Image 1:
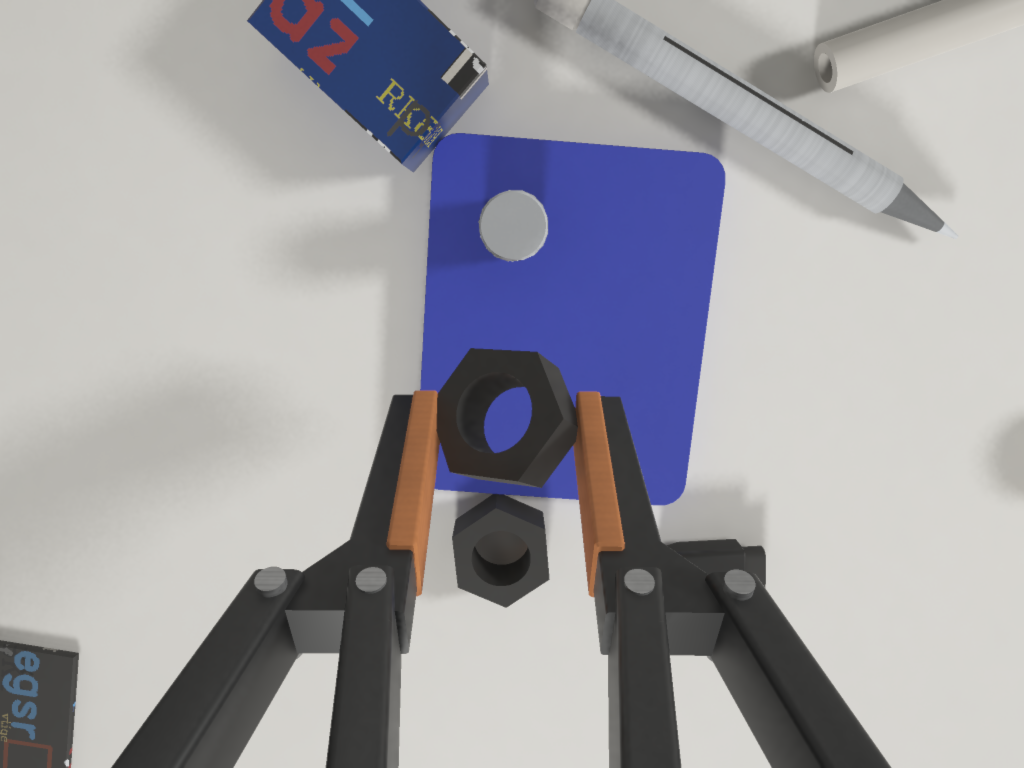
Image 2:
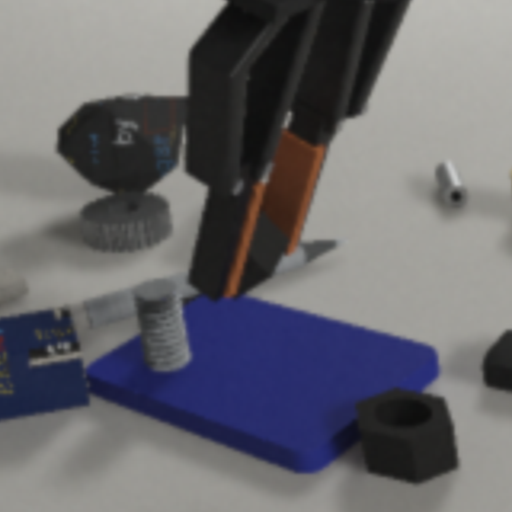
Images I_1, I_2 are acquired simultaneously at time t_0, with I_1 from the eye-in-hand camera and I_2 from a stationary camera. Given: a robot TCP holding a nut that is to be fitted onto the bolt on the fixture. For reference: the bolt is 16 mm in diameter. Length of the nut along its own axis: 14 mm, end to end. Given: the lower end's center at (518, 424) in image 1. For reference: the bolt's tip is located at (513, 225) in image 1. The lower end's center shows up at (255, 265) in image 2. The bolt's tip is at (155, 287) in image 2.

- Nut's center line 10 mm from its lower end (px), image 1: (500, 415)
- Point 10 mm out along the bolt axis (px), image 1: (513, 225)
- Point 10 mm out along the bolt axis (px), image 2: (150, 259)
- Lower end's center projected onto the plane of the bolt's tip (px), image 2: (262, 310)
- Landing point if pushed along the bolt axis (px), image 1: (517, 408)
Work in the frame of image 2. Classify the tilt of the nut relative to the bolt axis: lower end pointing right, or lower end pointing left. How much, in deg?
Right, 33°
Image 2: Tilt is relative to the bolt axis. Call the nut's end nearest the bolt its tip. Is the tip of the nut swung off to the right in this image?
Yes.
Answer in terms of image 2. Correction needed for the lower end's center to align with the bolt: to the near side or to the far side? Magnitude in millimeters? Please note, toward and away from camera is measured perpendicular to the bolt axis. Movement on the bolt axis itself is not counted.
Far side, 25.5 mm
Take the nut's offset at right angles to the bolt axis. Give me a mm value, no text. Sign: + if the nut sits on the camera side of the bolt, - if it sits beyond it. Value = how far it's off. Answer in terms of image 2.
25.5
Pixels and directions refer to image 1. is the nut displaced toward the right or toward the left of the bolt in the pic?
toward the right
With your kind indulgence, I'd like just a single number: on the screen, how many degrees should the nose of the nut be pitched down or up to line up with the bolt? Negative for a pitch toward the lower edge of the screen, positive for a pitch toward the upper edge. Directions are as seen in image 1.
+23°
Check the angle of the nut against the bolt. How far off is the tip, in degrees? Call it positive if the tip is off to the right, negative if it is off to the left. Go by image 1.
+23°
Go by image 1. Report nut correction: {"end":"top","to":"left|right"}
{"end":"top","to":"right"}
